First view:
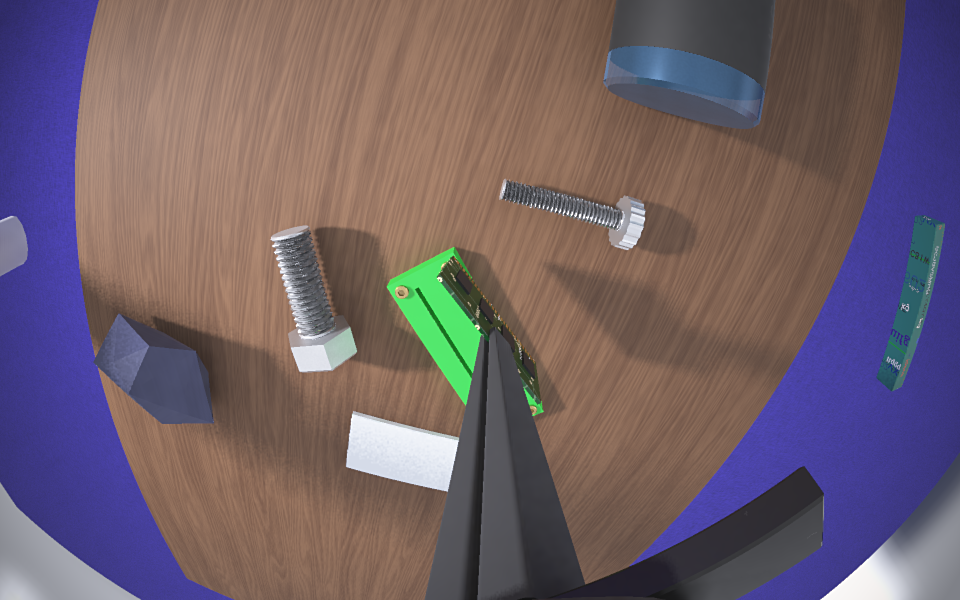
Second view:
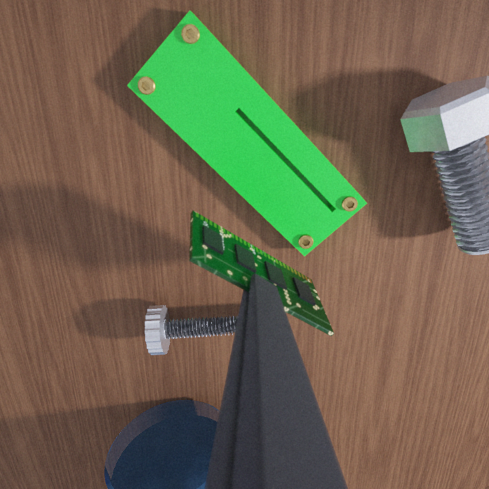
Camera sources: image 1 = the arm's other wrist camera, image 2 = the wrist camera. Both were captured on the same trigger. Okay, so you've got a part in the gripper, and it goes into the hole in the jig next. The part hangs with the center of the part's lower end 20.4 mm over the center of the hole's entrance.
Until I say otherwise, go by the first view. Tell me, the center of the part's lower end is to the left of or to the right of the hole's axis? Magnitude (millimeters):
right, 20.9 mm
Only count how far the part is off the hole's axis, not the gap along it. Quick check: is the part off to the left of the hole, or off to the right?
It's off to the right.
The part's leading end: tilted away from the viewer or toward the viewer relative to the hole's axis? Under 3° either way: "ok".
away
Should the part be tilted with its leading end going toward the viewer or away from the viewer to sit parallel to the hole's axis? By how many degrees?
toward, 7°
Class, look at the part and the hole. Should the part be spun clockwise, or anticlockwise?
clockwise
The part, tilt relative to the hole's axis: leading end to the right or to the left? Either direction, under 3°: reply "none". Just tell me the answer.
right
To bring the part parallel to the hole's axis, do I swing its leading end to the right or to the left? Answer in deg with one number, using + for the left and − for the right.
4
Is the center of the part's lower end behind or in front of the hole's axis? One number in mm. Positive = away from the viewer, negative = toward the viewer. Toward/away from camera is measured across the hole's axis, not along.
-25.5
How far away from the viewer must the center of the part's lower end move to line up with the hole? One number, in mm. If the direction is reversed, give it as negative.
25.5
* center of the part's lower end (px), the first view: [494, 311]
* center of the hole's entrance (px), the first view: [447, 338]
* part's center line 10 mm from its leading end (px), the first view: [494, 319]
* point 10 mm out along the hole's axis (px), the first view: [446, 348]
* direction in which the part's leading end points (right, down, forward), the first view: [0.07, -0.29, 0.95]
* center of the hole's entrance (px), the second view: [287, 162]
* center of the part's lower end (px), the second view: [254, 248]
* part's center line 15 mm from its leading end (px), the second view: [259, 268]
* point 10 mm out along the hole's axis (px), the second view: [290, 168]
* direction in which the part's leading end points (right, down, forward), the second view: [-0.10, -0.49, 0.87]
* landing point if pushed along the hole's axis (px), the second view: [253, 229]
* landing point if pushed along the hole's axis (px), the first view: [493, 292]
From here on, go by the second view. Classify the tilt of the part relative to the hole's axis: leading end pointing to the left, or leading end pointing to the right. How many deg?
left, 4°
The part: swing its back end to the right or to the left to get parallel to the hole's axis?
left
